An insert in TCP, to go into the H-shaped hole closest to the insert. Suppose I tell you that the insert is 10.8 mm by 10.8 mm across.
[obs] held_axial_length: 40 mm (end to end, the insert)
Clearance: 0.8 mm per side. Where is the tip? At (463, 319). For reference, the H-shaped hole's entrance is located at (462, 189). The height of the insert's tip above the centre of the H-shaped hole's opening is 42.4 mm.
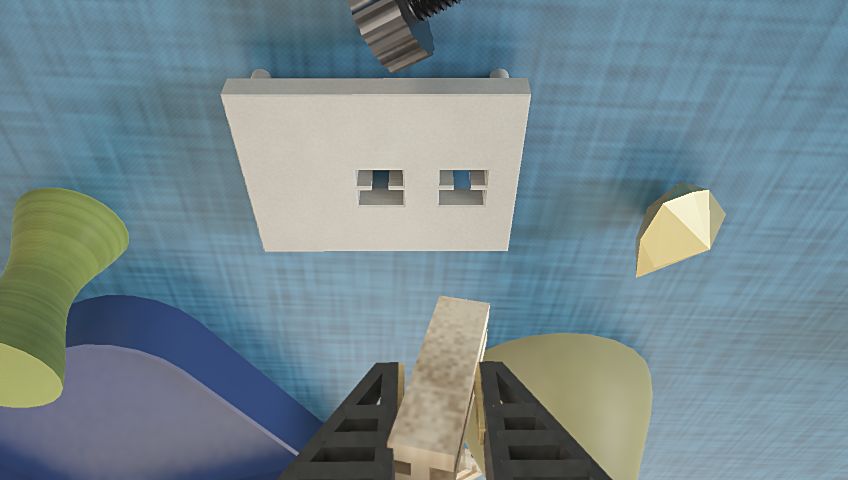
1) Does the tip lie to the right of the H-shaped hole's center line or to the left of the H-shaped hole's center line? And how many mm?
left, 2 mm
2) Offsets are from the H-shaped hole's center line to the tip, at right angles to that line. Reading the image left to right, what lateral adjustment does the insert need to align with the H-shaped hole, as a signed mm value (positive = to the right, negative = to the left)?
+2 mm
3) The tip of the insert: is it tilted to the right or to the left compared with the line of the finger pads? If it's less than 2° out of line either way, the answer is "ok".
right
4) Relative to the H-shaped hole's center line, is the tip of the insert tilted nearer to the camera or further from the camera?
further
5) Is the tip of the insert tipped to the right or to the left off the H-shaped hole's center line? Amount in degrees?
right, 12.0°
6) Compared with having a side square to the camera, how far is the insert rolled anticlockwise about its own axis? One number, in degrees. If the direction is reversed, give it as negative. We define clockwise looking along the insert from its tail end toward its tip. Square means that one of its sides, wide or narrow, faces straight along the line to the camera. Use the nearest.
9.5
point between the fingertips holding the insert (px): (438, 369)
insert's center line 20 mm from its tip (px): (444, 383)
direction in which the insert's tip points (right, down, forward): [0.23, -0.50, 0.84]
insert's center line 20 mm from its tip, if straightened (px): (468, 403)
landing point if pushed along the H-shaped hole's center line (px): (455, 190)
